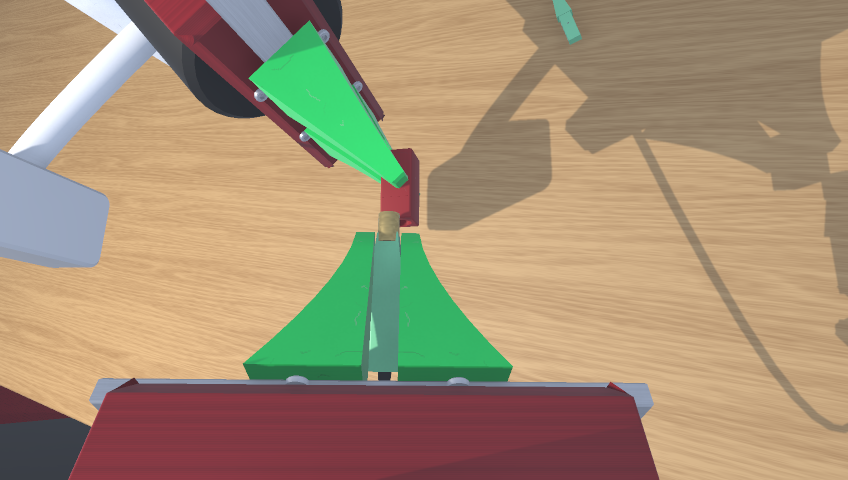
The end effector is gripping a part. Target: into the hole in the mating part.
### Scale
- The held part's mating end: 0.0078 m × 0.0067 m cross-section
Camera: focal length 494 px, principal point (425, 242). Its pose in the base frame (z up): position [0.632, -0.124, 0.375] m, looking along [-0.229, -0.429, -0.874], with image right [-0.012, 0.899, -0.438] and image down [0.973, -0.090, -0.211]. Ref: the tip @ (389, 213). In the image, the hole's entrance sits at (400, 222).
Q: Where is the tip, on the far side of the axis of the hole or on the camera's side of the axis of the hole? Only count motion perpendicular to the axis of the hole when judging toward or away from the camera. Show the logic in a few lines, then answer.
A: Tip at (389, 213), hole at (400, 222)
Gap along the axis ≈ 0.2 mm
Pushed straight in, it lands at (389, 213)
Its miss has a component of 9.3 px towards the camera
Scale that way ≈ 0.8 px/mm
Offset = 9.3 / 0.8 = 11.6 mm
Final answer: Camera's side

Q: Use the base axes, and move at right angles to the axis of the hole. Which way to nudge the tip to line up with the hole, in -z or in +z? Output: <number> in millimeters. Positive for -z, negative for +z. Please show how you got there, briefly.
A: Move right ≈ 3.6 mm, along [-0.01, 0.87, -0.50]
Move away from the camera ≈ 11.6 mm, along [-0.01, -0.50, -0.87]
z: 3.6 × -0.5 + 11.6 × -0.87 = -11.9 mm
Final answer: 11.9

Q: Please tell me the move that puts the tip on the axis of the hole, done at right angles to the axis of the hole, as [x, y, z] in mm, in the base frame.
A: [-0.2, -2.6, -11.9]

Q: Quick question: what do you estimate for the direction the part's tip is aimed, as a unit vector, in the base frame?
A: [-1.00, 0.00, 0.01]

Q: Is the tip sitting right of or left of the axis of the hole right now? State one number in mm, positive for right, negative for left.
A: -3.6

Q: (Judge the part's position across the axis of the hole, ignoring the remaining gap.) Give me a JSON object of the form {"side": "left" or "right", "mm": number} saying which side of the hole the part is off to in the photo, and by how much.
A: {"side": "left", "mm": 3.6}
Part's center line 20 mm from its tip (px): (387, 276)
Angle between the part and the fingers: 29 deg
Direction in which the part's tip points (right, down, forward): [0.01, -0.97, 0.22]
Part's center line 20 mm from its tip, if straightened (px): (387, 276)
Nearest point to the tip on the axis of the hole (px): (400, 223)
